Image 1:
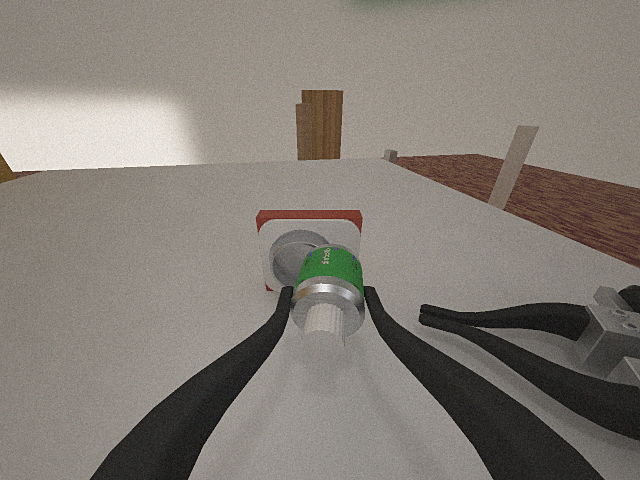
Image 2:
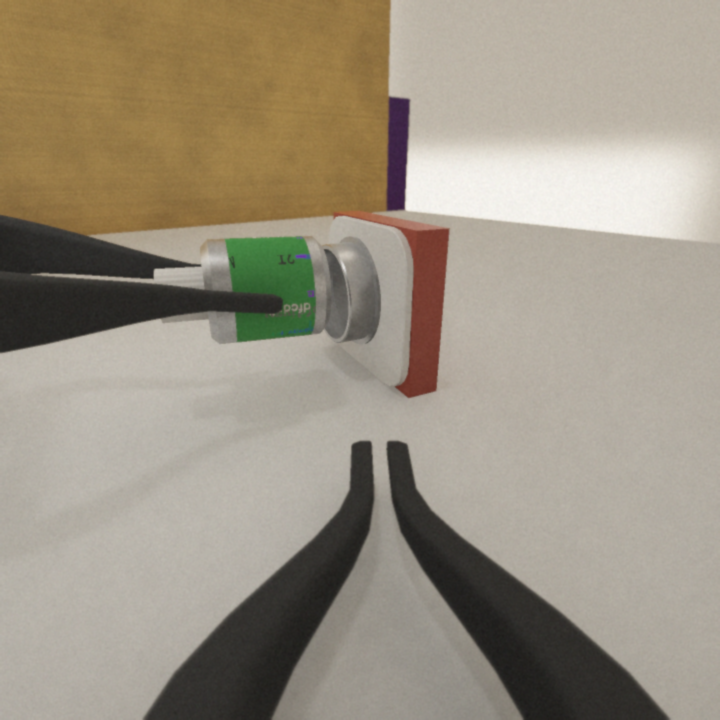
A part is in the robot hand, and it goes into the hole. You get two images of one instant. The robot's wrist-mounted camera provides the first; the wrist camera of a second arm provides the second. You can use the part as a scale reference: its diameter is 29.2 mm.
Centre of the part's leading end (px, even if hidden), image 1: x=332, y=267

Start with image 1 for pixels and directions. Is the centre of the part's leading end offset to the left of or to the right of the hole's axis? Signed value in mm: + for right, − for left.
+16.5

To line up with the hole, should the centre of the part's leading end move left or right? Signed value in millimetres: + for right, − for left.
-16.5
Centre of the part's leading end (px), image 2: x=320, y=285
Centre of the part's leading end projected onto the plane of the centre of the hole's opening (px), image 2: x=349, y=282
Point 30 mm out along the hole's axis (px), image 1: x=296, y=309
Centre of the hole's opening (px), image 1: x=300, y=268
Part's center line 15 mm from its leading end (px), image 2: x=270, y=288

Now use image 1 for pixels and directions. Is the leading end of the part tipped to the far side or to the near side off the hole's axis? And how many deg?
Far side, 0.9 deg

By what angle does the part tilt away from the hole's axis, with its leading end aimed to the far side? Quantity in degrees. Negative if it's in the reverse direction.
+0.9
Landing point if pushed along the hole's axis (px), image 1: x=331, y=256
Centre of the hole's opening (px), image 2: x=329, y=294
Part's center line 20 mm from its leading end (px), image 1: x=328, y=294
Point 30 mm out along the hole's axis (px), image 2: x=244, y=306
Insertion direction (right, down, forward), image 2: [0.90, -0.18, 0.40]

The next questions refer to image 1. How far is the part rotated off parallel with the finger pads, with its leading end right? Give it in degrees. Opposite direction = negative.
+7.1

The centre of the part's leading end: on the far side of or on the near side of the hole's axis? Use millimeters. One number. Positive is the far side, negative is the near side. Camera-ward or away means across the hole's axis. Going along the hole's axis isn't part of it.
-8.6

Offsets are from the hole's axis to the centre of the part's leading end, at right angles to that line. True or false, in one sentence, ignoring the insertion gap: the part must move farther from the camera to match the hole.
True, it must move farther from the camera.

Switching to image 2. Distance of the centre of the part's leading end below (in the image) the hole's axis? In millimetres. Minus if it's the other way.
-3.4

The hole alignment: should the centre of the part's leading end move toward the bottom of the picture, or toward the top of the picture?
Down

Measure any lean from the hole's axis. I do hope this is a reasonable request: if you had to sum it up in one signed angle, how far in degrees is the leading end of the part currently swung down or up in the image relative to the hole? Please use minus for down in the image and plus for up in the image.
-3.0°

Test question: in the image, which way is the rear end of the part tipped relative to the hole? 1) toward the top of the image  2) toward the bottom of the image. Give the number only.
1
